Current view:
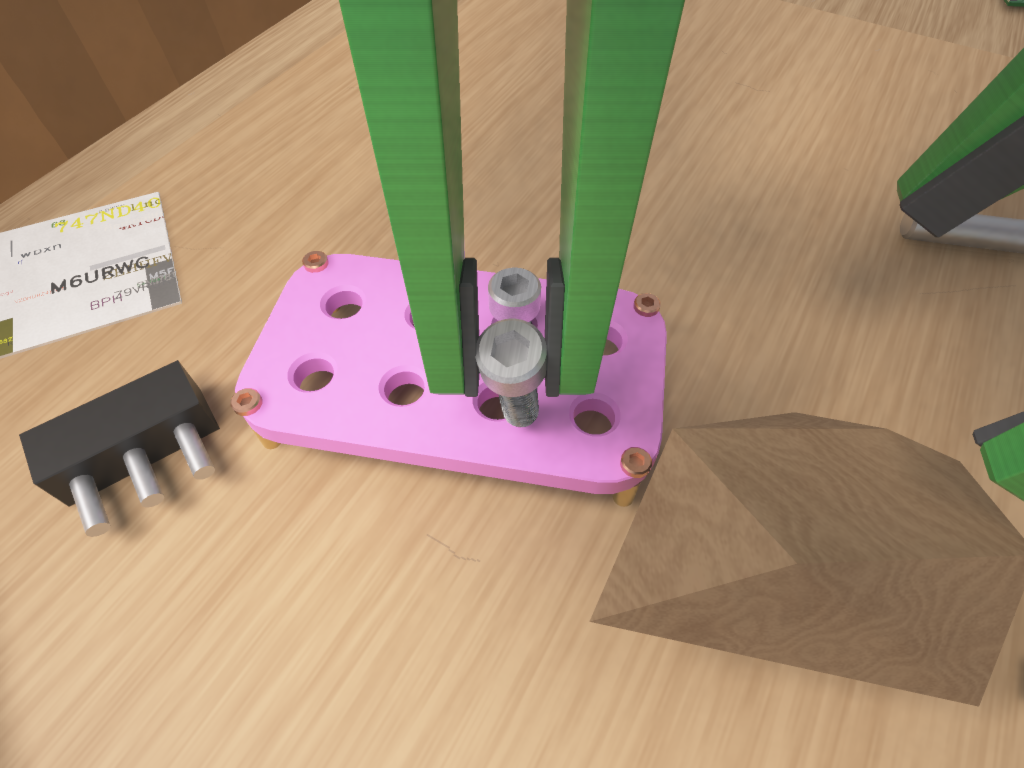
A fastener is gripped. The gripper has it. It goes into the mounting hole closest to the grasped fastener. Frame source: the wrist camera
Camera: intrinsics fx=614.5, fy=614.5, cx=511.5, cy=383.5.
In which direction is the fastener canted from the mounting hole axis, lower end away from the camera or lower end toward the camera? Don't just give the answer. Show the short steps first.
If it were straight, the fastener would be seen about 31° from end-on
It's seen about 20° from end-on
Its upper end leans 31 - 20 = 11° toward the camera, so its lower end points away from the camera
Final answer: away

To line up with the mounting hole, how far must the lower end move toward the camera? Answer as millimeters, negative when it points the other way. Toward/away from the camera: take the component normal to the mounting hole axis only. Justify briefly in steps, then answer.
Lower end at [521, 411], mounting hole at [497, 399]
Gap along the axis ≈ 4.3 mm
Pushed straight in, it lands at [521, 421]
Its miss has a component of 21.7 px toward the camera
Scale that way ≈ 3.75 px/mm
Offset = 21.7 / 3.75 = 5.8 mm
Final answer: -5.8

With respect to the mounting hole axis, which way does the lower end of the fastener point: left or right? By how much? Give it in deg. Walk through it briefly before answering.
Lower end at [521, 411]
30 mm back along its center line: [511, 353]
If it were straight, that would be at [523, 323]
The difference has a component of 12.5 px left
At about 5.66 px/mm, that's 12.5 / 5.66 = 2.2 mm
Its upper end leans asin(2.2 / 30) = 4° that way, so its lower end points right
Final answer: right, 4°

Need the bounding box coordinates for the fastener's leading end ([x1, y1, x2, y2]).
[503, 394, 538, 427]

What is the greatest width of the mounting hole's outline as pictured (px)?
41 px

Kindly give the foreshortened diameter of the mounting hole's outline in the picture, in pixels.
35 px

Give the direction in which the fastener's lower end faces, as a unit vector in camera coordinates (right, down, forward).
[0.07, 0.37, 0.92]

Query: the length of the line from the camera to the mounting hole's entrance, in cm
14.2 cm

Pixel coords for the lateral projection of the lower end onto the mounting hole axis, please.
[497, 389]

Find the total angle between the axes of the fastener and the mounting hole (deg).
13°
